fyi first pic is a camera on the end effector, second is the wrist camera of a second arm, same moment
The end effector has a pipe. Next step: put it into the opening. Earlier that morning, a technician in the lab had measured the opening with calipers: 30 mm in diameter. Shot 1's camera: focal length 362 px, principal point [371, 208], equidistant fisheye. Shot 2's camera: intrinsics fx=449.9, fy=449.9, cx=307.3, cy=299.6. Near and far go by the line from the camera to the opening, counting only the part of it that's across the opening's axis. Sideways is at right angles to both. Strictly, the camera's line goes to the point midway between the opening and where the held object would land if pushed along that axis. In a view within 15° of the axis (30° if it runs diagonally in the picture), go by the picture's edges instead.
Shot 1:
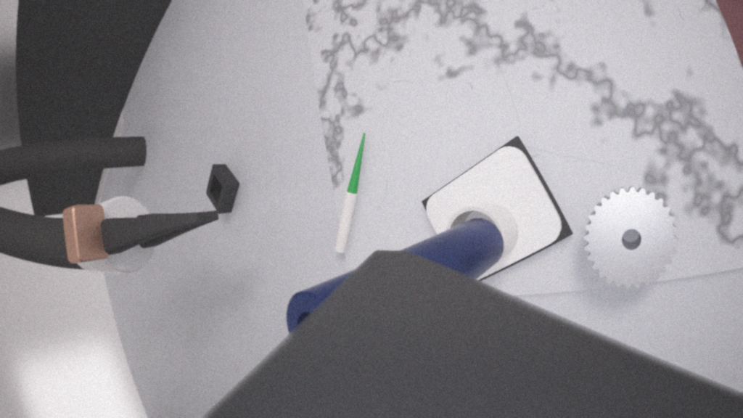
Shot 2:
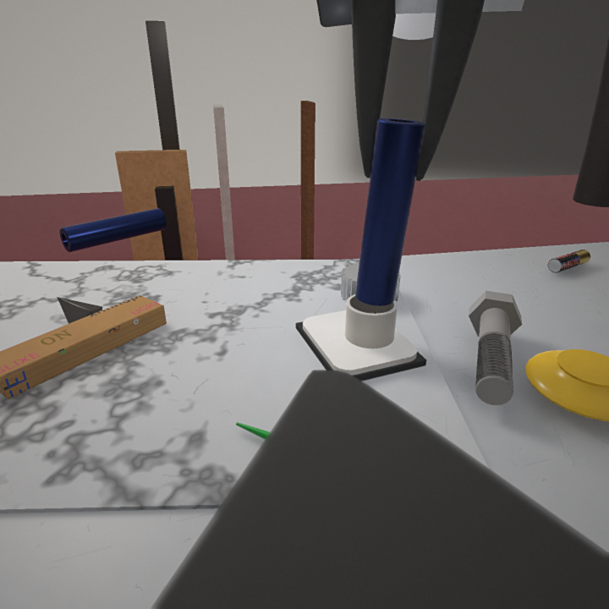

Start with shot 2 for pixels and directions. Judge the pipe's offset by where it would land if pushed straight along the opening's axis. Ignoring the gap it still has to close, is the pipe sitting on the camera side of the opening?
No
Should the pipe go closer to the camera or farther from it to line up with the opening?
Closer
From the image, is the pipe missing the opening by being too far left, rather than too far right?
No
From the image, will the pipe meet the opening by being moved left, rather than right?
Yes
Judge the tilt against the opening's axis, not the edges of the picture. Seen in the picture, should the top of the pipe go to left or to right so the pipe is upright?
left
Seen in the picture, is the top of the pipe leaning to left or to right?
right
